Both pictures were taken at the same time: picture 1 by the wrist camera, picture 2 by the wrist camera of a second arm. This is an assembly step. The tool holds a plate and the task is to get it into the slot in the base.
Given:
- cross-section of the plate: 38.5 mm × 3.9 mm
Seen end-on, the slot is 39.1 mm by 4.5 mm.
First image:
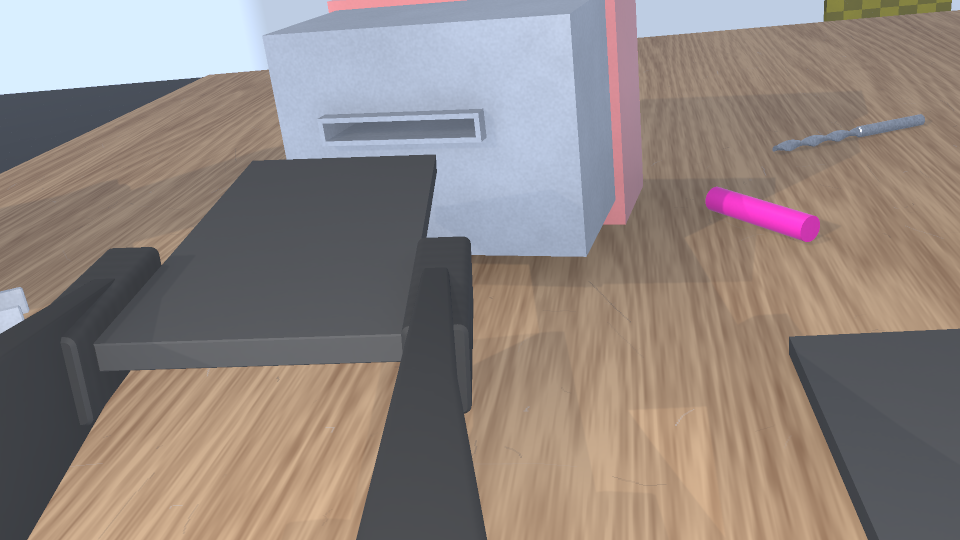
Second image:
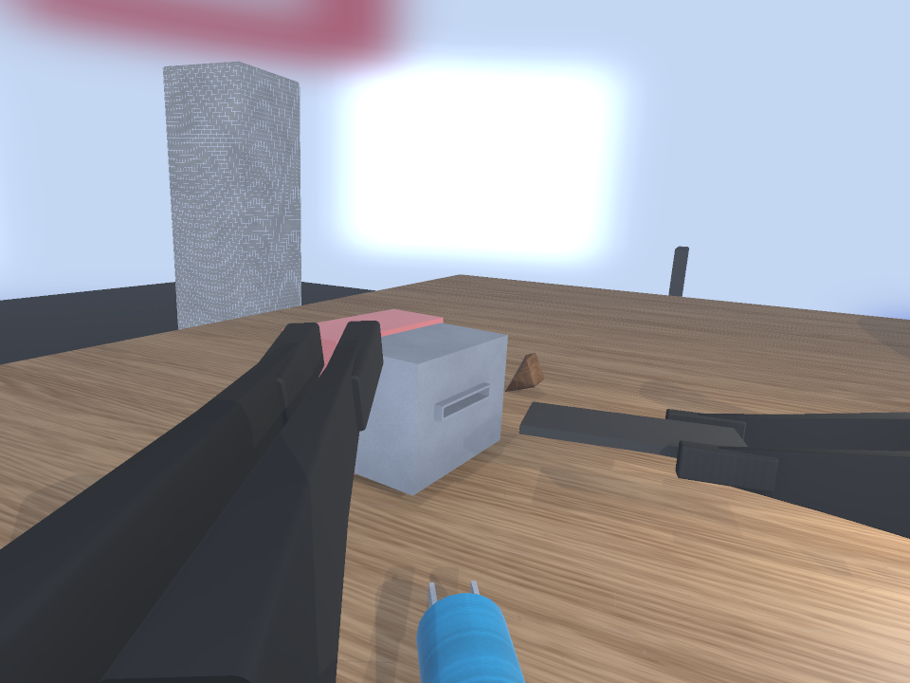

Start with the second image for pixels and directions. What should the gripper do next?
Tilt the plate's back end 7° toward the bottom of the picture and 16° nearer to the camera, pivoting on its leading end. Twist it 4° anticlockwise, as seen from its back end. Then push it straight in.
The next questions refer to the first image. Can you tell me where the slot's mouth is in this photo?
(397, 130)
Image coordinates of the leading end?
(345, 166)
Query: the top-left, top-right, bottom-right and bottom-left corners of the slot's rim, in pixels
(322, 123), (473, 118), (475, 137), (325, 141)
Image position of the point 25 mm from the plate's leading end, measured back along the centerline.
(326, 203)
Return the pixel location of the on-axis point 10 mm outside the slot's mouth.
(380, 141)
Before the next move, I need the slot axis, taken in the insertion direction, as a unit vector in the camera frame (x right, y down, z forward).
[0.29, -0.40, 0.87]
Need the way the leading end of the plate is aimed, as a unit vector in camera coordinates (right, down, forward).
[0.00, -0.38, 0.92]
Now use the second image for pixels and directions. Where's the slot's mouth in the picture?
(467, 401)
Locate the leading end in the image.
(526, 416)
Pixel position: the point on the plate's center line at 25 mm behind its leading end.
(586, 424)
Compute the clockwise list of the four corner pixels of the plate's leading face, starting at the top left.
(532, 401), (531, 409), (518, 434), (519, 424)
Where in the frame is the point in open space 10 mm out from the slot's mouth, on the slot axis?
(487, 406)
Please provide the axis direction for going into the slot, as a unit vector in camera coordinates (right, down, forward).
[-0.84, -0.17, 0.52]
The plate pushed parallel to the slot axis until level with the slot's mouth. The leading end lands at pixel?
(467, 401)
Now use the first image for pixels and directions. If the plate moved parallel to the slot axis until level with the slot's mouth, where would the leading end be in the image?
(397, 129)
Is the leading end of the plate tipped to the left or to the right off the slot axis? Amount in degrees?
17° left
